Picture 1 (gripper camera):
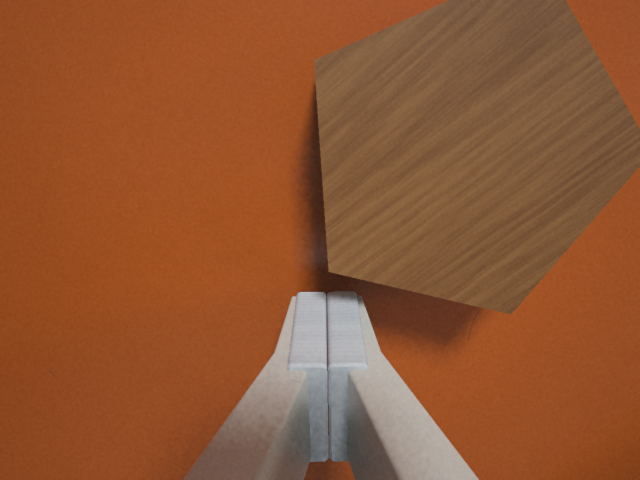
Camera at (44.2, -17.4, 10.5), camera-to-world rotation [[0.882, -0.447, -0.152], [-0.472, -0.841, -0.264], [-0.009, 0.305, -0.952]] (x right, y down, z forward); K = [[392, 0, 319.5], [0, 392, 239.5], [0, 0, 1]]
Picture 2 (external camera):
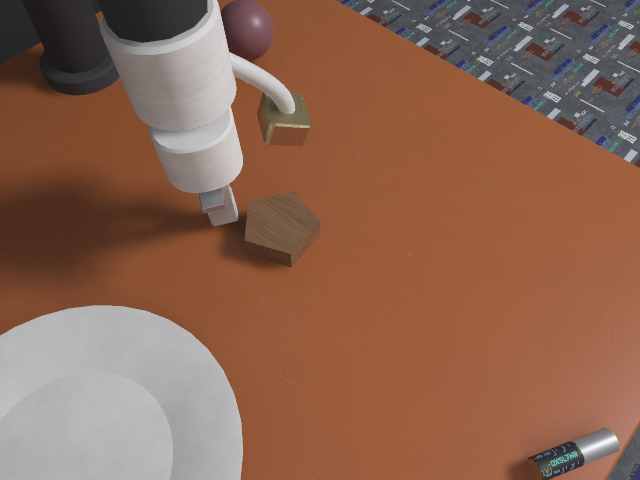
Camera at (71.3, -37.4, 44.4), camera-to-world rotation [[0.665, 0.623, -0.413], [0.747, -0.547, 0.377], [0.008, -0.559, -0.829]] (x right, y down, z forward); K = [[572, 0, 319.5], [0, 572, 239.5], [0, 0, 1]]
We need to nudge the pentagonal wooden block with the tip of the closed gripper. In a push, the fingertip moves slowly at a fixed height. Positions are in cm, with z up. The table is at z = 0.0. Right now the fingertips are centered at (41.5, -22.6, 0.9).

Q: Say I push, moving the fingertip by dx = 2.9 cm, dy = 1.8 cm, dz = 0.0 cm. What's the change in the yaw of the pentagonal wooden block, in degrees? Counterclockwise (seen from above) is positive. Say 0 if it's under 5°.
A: 0

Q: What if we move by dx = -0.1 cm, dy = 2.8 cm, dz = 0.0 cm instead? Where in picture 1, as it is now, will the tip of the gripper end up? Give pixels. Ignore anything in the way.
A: (273, 248)
